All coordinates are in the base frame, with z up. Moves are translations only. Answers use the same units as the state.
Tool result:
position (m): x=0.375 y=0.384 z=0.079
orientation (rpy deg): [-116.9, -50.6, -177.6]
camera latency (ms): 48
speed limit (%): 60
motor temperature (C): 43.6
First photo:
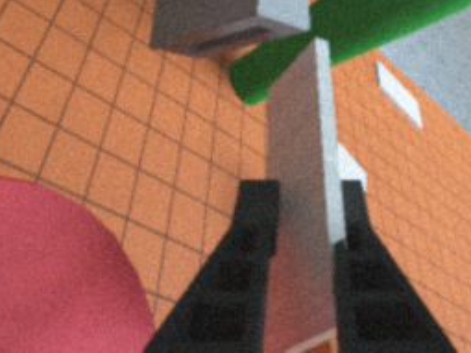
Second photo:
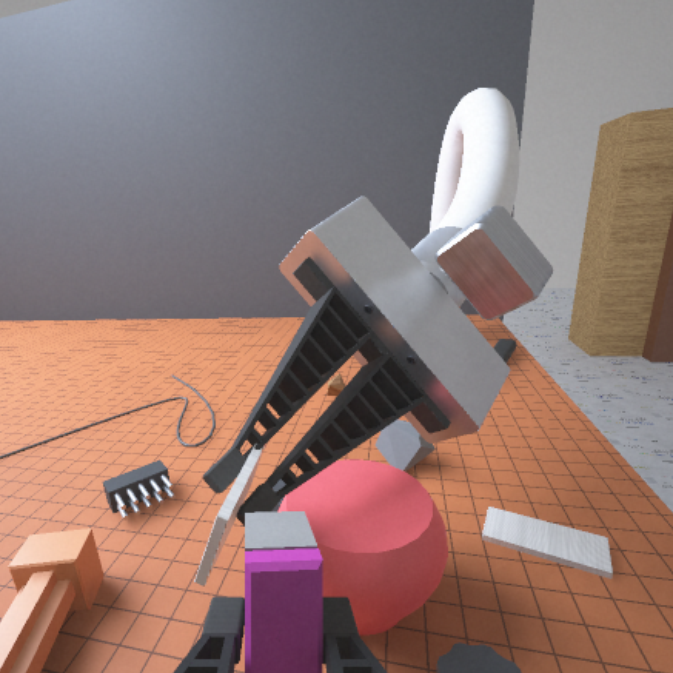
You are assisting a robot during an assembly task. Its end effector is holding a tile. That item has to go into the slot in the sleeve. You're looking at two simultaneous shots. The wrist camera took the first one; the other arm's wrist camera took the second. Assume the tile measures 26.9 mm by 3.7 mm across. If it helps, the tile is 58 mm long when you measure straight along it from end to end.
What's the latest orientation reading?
[-116.9, -50.6, -177.6]

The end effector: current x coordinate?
0.375 m
